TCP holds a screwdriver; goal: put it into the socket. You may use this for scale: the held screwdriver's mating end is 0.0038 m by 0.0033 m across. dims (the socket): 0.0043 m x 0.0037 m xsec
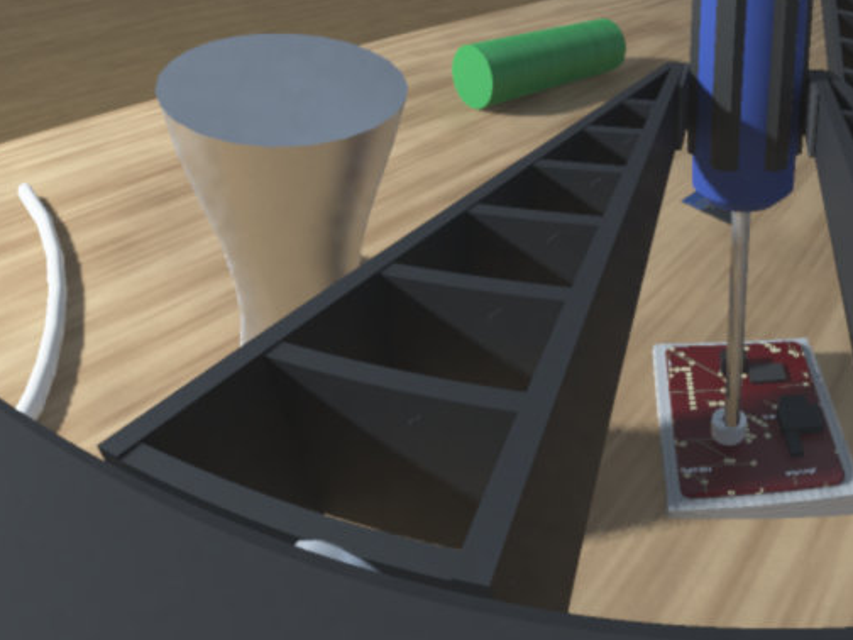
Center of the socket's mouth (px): (729, 418)
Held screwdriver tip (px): (731, 423)
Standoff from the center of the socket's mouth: 1.5 mm
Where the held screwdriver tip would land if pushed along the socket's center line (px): (731, 427)

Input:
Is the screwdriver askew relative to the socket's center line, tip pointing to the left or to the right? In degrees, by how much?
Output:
1° right

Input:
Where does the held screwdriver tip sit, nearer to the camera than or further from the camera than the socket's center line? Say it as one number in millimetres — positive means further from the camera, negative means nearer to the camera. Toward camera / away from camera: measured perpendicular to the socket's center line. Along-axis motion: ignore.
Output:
-2.9

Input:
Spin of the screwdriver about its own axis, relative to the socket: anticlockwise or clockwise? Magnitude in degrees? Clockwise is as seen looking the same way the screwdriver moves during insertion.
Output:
Unclear from this view: probably between 24° clockwise and 12° anticlockwise. I'd look again from closer, or from another side.

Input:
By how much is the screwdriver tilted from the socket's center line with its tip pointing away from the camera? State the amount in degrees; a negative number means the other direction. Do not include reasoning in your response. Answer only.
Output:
-5

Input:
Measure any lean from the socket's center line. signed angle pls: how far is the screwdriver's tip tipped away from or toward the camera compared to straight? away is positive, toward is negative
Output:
-5°
